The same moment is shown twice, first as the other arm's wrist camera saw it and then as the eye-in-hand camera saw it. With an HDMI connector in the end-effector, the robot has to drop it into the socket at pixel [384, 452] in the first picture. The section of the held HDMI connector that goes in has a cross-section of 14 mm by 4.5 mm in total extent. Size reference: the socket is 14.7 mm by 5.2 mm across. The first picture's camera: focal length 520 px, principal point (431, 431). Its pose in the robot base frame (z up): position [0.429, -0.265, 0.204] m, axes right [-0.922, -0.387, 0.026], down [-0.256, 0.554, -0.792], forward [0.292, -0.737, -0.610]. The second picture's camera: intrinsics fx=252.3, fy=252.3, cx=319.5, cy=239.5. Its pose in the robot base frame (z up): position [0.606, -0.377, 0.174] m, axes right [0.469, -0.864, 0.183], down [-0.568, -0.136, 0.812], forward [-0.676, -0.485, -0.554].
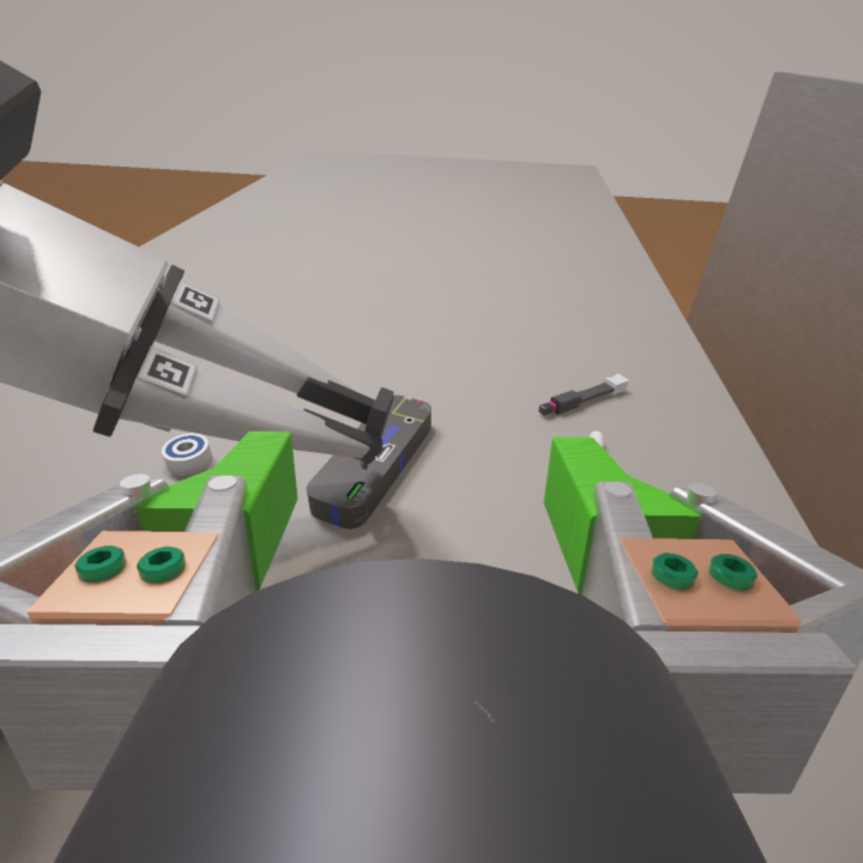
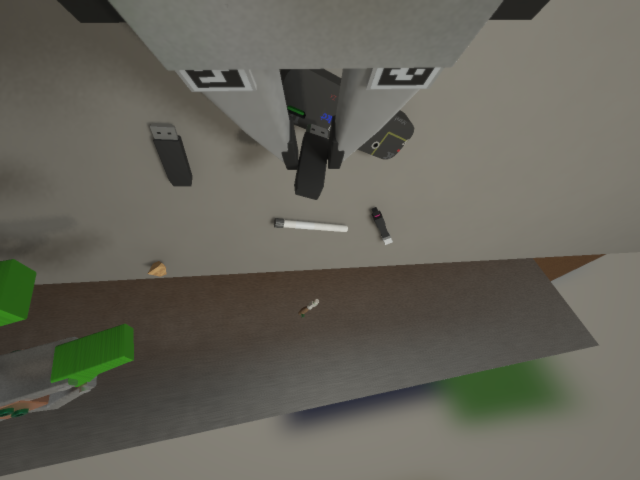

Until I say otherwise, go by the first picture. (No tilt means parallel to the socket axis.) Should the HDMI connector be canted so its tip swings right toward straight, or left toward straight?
Right

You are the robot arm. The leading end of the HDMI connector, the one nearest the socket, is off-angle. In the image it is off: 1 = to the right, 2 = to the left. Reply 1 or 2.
2

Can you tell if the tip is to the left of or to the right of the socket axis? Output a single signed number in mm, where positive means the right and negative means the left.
-9.8

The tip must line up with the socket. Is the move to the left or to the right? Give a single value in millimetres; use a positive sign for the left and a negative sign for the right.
-9.8

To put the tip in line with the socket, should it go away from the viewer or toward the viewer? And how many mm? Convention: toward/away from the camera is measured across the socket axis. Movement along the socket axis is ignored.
Away, 17.1 mm

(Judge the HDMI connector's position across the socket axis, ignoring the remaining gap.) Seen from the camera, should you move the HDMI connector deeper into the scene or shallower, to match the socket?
Deeper

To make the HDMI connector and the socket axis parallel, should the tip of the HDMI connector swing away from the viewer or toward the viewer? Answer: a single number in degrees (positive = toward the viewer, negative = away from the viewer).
17.4

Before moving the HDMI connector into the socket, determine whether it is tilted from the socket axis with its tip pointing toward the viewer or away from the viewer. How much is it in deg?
Away, 17.4°

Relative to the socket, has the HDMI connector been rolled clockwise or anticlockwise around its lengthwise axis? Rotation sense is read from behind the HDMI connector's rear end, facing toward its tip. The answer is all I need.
Anticlockwise
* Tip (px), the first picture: (366, 458)
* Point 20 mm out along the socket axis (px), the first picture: (383, 423)
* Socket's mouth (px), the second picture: (339, 130)
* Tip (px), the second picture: (317, 128)
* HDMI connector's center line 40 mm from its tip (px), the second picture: (309, 180)
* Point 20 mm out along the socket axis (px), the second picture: (346, 147)
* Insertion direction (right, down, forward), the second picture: [-0.18, -0.81, 0.55]
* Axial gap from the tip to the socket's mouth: 10.6 mm
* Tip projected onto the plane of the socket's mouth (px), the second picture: (314, 119)
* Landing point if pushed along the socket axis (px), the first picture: (367, 473)

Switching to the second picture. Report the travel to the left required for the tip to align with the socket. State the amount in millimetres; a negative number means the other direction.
-13.1

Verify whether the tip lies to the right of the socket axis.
No
